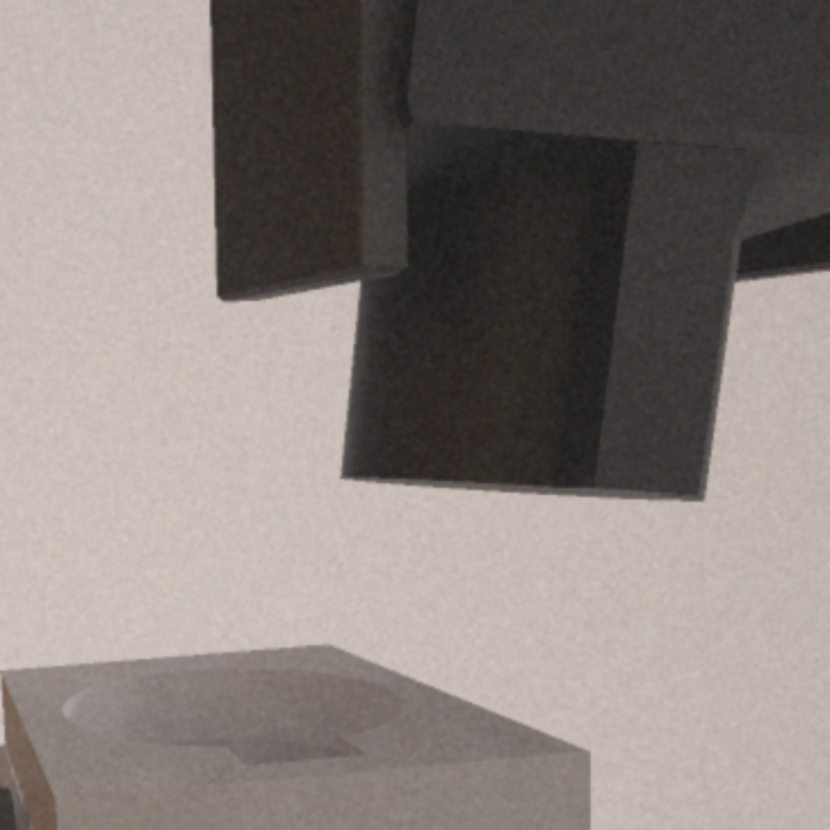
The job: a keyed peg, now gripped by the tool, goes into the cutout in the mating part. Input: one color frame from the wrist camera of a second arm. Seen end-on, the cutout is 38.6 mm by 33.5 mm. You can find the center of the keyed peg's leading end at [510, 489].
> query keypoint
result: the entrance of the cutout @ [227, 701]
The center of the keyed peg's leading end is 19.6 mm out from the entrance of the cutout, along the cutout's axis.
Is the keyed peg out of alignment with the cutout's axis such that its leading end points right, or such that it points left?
Left

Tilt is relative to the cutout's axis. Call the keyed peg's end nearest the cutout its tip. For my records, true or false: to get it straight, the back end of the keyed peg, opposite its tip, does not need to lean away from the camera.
True

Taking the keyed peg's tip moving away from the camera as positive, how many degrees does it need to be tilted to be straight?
3°

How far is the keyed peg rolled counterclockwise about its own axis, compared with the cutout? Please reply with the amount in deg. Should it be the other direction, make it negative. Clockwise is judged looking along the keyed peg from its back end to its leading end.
-4
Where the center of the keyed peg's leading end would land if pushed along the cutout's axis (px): [512, 687]
